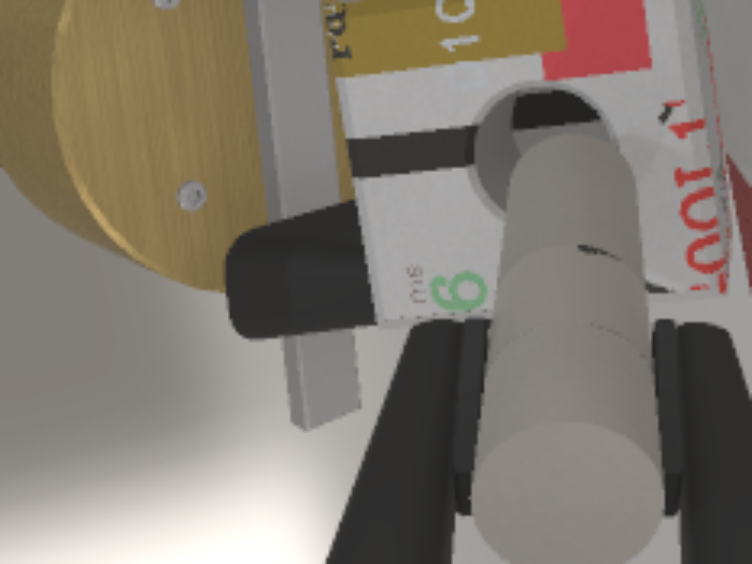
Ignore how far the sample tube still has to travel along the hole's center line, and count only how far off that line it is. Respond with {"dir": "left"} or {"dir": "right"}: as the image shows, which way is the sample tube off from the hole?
{"dir": "right"}

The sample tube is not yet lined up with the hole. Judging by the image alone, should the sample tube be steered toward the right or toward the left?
Toward the left

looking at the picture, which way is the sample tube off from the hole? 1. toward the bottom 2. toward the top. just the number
1

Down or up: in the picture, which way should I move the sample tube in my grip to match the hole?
up

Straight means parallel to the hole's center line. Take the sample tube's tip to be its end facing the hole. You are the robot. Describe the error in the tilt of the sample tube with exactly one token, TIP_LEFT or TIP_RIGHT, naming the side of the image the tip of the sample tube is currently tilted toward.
TIP_LEFT

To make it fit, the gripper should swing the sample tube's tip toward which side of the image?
Right

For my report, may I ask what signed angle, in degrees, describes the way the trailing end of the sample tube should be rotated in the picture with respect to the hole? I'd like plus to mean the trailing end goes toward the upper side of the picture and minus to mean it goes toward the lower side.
+13°
